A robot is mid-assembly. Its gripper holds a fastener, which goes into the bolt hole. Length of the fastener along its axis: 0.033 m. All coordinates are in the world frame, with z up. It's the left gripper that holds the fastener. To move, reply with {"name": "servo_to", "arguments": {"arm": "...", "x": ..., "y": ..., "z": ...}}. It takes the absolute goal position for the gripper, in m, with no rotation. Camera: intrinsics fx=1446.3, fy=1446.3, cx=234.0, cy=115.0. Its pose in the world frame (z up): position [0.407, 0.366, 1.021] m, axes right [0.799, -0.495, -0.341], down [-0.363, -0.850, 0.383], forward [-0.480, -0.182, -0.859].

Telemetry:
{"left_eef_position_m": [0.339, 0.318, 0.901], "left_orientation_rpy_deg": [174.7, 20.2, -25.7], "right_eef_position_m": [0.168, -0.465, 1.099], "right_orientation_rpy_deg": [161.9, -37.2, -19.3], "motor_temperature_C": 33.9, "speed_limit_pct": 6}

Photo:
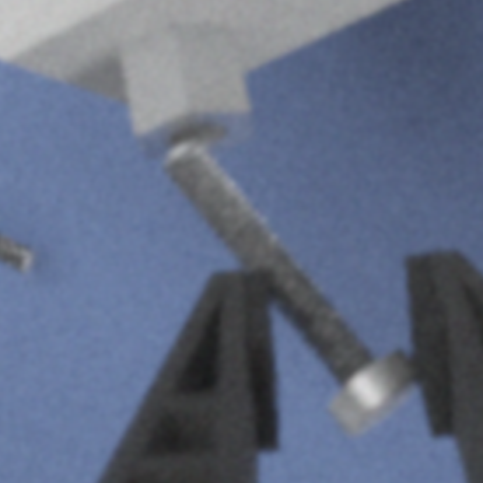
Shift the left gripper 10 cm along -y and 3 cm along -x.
{"name": "servo_to", "arguments": {"arm": "left", "x": 0.309, "y": 0.218, "z": 0.901}}
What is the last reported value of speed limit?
6%
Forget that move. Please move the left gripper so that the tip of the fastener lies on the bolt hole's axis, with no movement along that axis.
{"name": "servo_to", "arguments": {"arm": "left", "x": 0.341, "y": 0.317, "z": 0.900}}
